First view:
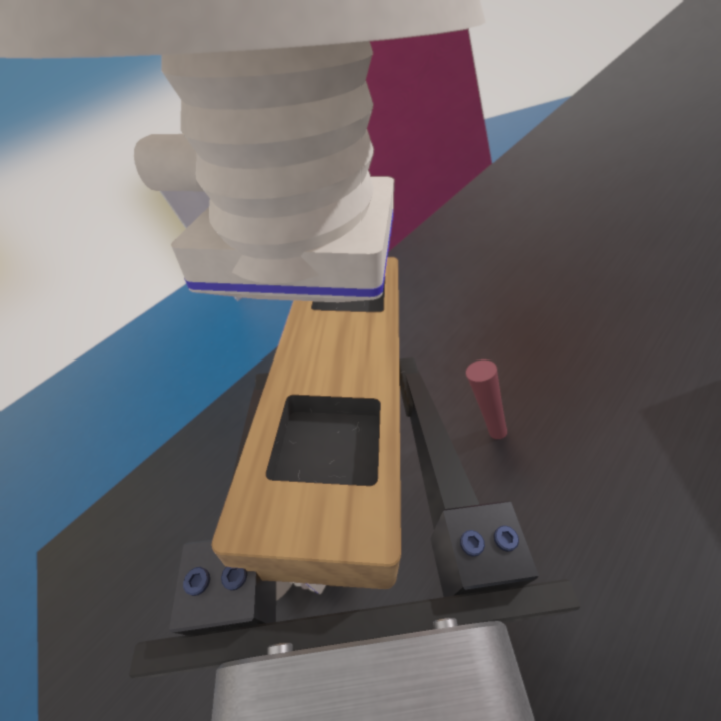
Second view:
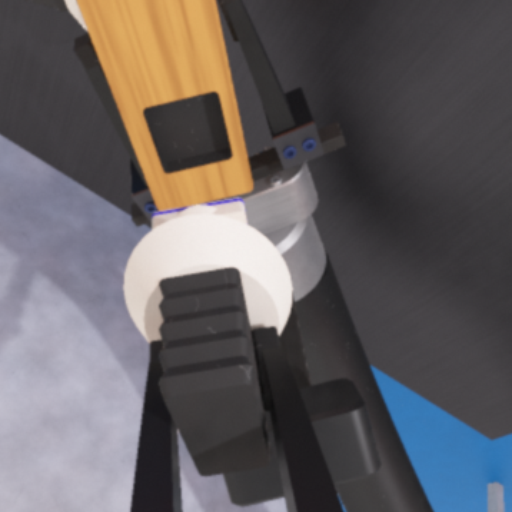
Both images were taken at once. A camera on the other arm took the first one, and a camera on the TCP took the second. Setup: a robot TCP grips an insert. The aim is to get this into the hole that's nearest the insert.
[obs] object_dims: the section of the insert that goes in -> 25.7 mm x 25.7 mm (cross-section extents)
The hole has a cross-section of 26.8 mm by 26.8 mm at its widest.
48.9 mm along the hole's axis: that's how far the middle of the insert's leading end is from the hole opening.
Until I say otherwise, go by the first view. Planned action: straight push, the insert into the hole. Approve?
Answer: Not yet. Twist the insert 2.9° counterclockwise, as seen from its rear end. Move the insert 3.3 mm to the far side. Then slide it straight in.
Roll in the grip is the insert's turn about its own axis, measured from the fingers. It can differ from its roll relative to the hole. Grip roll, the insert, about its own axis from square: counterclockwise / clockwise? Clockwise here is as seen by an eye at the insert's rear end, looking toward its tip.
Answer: counterclockwise
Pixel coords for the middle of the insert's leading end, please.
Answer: (307,276)
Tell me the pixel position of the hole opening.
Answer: (327,435)
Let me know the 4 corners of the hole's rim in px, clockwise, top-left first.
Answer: (287,393), (380,398), (377,486), (263,479)
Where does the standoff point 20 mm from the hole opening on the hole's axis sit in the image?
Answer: (321,382)
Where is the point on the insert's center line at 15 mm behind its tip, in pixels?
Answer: (292,176)
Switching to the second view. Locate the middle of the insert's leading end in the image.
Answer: (204,229)
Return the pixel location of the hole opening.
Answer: (189,134)
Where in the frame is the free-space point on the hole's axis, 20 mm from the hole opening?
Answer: (193,166)
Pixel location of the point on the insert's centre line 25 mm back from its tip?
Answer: (209,288)
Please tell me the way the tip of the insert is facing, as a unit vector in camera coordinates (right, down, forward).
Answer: [-0.11, -0.76, 0.65]
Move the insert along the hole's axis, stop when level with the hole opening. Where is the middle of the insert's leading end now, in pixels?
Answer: (193,142)
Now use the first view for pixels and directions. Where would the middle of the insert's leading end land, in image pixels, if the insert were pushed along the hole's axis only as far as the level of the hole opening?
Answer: (328,446)
